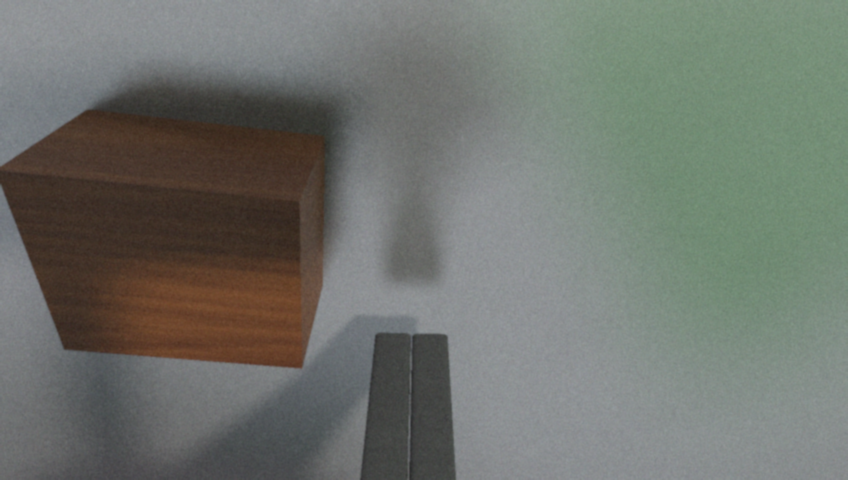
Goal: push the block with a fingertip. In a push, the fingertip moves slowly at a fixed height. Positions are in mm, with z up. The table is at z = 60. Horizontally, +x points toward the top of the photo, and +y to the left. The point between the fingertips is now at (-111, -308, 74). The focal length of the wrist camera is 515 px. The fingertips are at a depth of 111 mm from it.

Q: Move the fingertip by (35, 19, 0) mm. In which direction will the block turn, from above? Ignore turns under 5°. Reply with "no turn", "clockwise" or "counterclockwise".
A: counterclockwise
